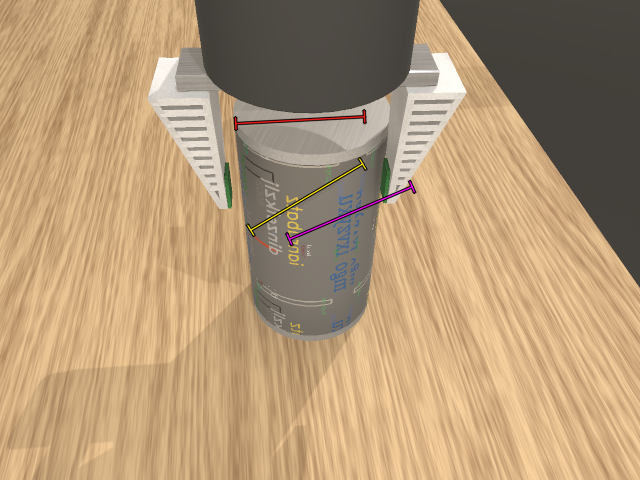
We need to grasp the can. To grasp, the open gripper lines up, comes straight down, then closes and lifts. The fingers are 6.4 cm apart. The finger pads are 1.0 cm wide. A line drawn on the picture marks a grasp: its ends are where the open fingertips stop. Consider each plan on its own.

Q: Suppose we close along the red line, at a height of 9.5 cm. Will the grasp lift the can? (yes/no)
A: no

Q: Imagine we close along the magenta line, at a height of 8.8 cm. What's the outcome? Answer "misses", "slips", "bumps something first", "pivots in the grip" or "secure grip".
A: slips

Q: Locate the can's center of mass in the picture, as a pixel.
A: (311, 214)
